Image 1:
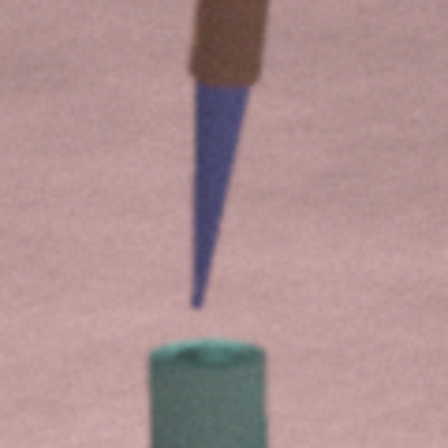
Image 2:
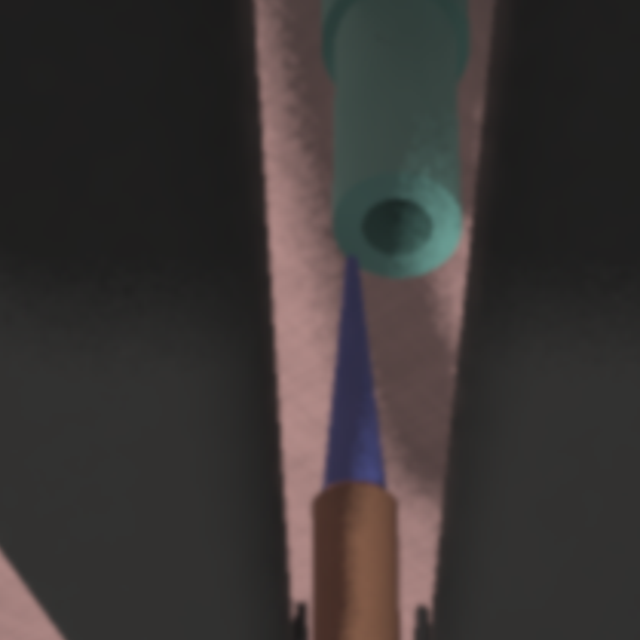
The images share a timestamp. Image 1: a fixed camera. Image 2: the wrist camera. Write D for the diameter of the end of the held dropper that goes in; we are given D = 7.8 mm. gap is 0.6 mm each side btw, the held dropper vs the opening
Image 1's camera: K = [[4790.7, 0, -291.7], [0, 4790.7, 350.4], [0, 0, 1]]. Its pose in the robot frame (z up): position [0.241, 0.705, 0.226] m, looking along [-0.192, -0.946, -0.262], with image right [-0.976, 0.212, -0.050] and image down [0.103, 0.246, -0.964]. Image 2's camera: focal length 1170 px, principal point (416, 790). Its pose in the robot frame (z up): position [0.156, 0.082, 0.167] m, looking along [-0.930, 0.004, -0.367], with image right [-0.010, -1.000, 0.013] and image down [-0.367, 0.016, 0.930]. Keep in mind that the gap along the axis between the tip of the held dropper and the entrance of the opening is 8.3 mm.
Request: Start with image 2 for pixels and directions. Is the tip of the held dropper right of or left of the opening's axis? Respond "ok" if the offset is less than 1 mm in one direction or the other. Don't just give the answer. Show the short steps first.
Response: Tip at (352, 259), opening at (397, 227)
Gap along the axis ≈ 8.3 mm
Pushed straight in, it lands at (352, 208)
Its miss has a component of 44.8 px left
Scale that way ≈ 7.91 px/mm
Offset = 44.8 / 7.91 = 5.7 mm
Answer: Left
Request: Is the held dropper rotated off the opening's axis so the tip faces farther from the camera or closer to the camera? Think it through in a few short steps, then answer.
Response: Tip at (352, 259)
30 mm back along its center line: (354, 482)
If it were straight, that would be at (350, 461)
The difference has a component of 23.5 px farther from the camera
At about 5.39 px/mm, that's 23.5 / 5.39 = 4.4 mm
Its rear end leans asin(4.4 / 30) = 8° that way, so its tip points closer to the camera
Answer: Closer
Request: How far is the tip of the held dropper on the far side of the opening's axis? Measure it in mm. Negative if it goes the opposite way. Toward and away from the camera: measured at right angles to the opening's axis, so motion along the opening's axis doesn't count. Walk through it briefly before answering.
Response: Image 2: tip at (352, 259), opening at (397, 227)
Image 1: tip at (196, 308), opening at (206, 354)
Let g be the gap along the axis, d the offset away from image 2's camera, and s the offset to the right in image 2
s ≈ -5.7 mm
In image 2 it looks 3.4 mm out along the axis: 0.68 g + 0.73 d + 0.02 s = 3.4
In image 1 it looks 6.3 mm out along the axis: 0.96 g + 0.07 d + 0.26 s = 6.3
Solving: g = 8.3 mm, d = -2.9 mm
Answer: -2.9
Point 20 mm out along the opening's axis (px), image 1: (203, 215)
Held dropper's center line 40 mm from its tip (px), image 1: (229, 24)
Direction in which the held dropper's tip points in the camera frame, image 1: [-0.09, 0.97, 0.22]
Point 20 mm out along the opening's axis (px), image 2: (398, 351)
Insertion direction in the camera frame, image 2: [-0.01, -0.93, 0.37]
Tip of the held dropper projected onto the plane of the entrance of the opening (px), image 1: (198, 366)
